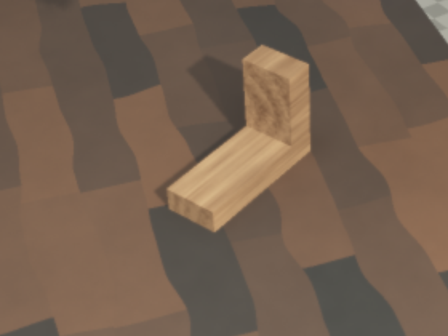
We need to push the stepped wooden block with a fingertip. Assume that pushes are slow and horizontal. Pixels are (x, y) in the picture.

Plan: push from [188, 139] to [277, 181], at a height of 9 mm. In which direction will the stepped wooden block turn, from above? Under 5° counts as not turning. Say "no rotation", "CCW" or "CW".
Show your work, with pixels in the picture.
In the picture, it goes mostly right.
The center of mass is at [255, 139]. Projected to the push's height, it's at [255, 151].
The push's line passes below the center of mass.
Pushing right, below the center of mass, turns it counterclockwise.
Answer: CCW
